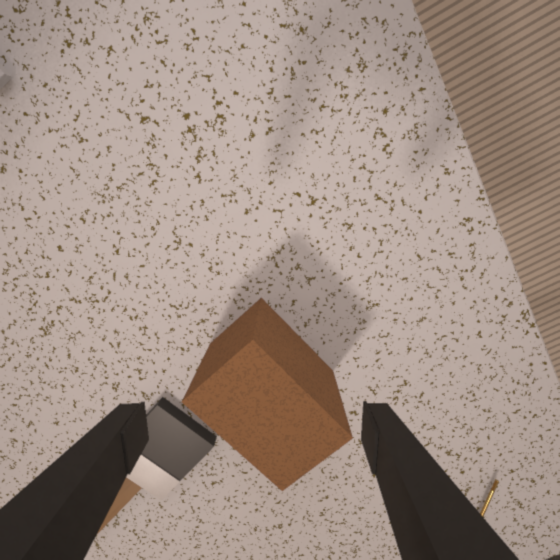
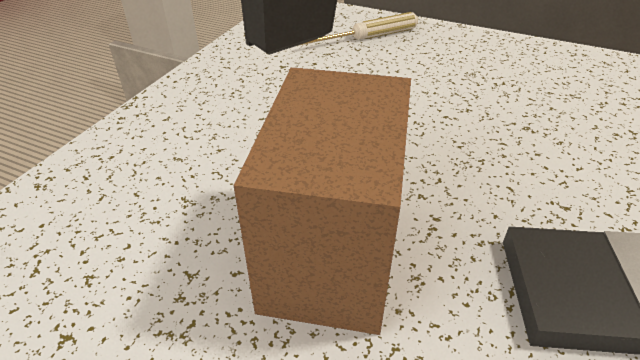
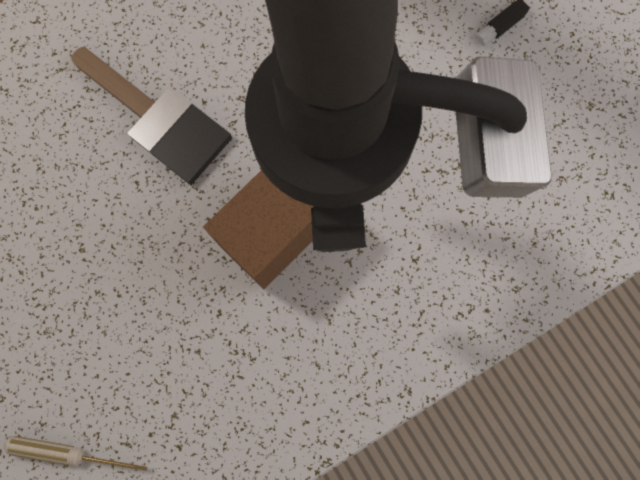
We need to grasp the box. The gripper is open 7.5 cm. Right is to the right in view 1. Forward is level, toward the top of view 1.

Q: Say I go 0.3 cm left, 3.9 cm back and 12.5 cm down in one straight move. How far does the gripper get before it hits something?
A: About 7.3 cm
